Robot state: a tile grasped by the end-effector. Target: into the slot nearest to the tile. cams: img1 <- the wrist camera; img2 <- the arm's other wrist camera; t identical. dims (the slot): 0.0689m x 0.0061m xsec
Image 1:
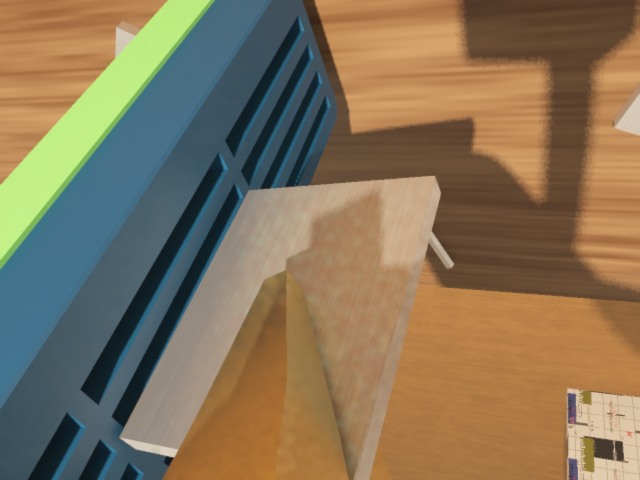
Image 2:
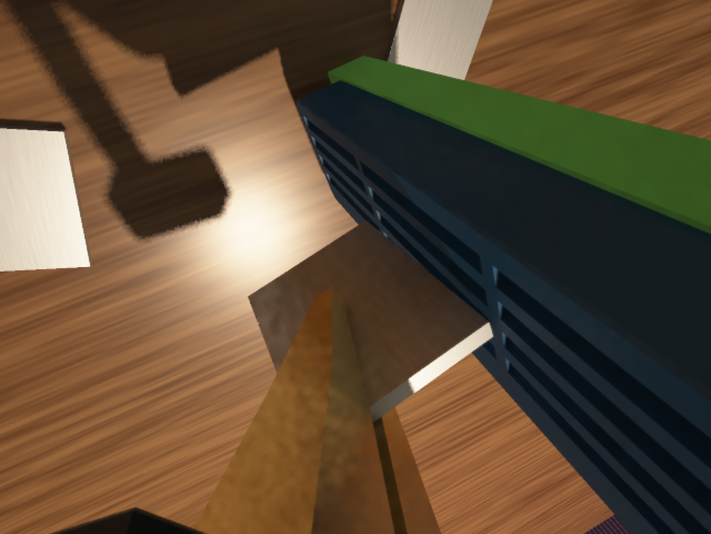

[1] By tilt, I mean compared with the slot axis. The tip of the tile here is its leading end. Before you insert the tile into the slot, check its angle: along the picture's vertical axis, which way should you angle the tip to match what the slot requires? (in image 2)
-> Down

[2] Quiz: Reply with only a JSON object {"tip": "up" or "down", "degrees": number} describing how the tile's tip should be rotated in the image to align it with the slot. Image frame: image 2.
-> {"tip": "down", "degrees": 6}

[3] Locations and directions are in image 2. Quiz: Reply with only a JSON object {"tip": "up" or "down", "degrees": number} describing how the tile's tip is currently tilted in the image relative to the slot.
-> {"tip": "up", "degrees": 6}

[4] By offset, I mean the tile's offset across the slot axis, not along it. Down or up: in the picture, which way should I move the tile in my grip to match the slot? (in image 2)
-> up

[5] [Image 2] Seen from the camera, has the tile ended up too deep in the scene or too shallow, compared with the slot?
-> Too shallow

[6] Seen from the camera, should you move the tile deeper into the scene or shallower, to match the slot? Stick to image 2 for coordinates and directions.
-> Deeper
